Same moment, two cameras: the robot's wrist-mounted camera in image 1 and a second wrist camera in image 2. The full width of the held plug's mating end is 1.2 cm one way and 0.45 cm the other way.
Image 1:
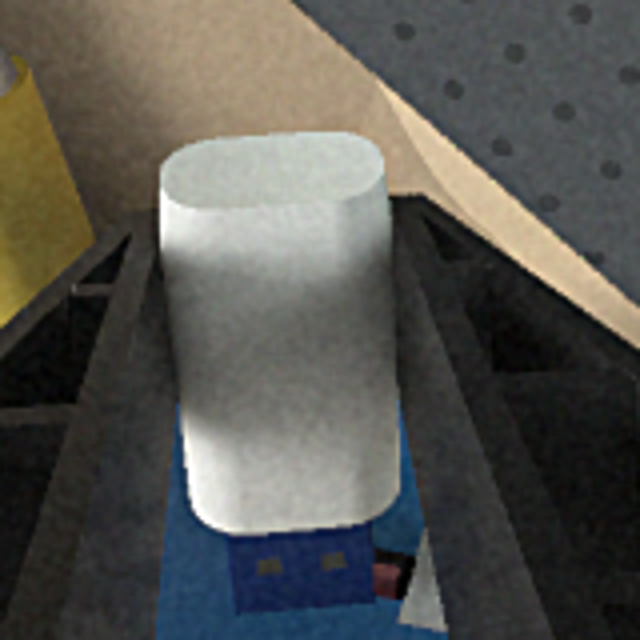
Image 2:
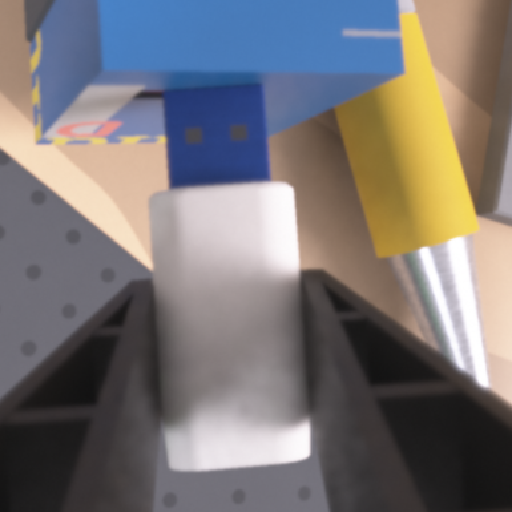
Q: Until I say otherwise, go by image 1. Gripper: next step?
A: Roll the held plug 19° clockwise, as seen from its tail end. Shift the held plug 3.4 mm right and 2.4 mm away from the camera. Then slide it straight in.
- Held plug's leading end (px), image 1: [303, 589]
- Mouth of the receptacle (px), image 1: [341, 565]
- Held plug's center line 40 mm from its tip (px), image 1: [274, 206]
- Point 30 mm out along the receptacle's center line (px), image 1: [325, 294]
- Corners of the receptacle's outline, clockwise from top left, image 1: [281, 531], [418, 555], [405, 601], [264, 575]
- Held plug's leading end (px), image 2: [213, 90]
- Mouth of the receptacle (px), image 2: [185, 94]
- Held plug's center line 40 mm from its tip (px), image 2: [237, 430]
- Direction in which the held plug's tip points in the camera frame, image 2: [-0.08, -0.99, 0.12]
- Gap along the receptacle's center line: 0.2 mm
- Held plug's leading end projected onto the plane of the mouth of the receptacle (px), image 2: [213, 88]
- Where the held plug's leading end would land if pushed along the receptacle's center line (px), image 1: [303, 591]
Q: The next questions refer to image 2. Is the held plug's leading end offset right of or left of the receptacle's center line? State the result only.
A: Right
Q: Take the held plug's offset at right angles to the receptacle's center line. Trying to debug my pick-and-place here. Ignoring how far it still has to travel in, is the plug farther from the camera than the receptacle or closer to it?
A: Closer
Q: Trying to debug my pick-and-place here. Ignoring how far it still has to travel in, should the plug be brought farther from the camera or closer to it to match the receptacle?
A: Farther
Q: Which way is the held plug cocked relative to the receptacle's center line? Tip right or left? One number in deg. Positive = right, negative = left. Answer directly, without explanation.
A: 0
